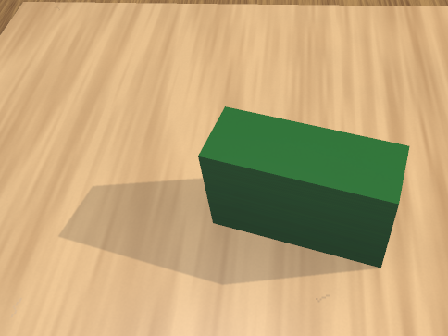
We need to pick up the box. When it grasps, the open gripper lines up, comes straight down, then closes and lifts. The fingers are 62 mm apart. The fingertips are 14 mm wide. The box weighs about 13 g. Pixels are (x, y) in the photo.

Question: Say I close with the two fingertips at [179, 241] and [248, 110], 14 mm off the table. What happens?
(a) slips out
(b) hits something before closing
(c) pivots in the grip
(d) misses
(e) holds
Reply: e
